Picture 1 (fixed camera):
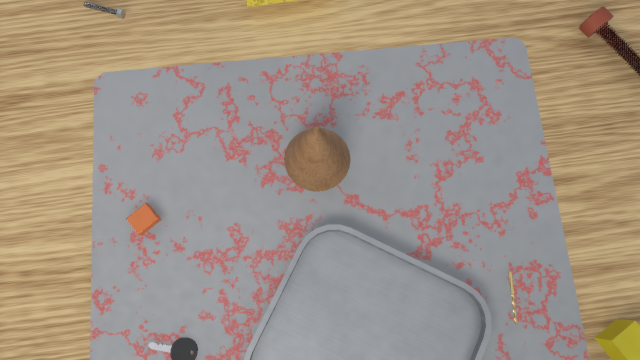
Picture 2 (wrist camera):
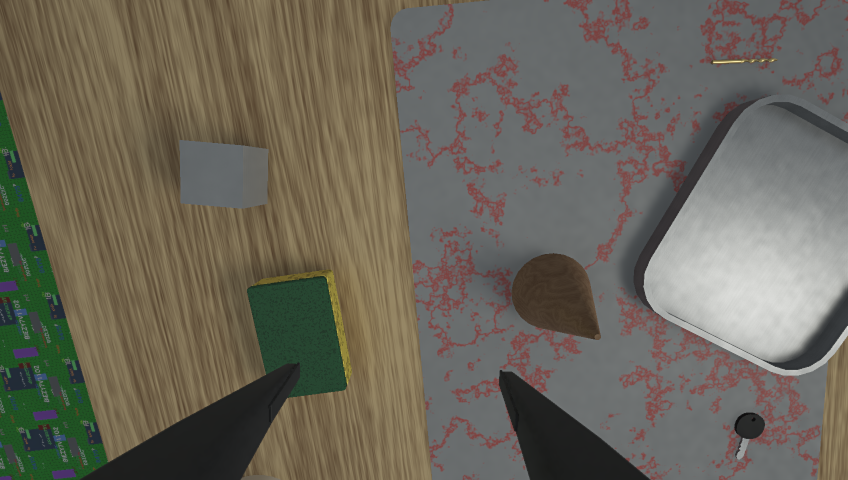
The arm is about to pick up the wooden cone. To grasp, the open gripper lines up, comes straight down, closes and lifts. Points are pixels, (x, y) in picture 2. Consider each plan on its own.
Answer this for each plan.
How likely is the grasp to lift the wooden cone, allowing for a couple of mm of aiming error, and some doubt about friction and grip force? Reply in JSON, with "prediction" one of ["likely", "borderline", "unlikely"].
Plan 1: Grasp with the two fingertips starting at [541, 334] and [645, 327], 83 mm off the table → {"prediction": "likely"}
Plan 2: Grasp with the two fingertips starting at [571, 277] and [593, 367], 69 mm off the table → {"prediction": "likely"}
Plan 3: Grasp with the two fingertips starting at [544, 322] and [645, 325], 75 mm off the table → {"prediction": "likely"}
